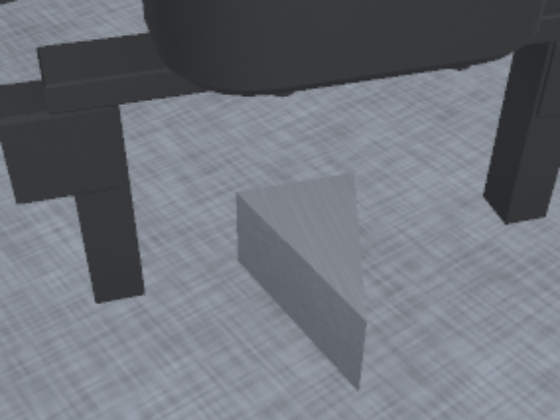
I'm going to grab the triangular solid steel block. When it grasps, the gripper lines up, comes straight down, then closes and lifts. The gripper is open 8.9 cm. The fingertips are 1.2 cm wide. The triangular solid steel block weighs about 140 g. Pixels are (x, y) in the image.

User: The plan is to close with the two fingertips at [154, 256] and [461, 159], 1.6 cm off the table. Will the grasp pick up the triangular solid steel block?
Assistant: Yes.
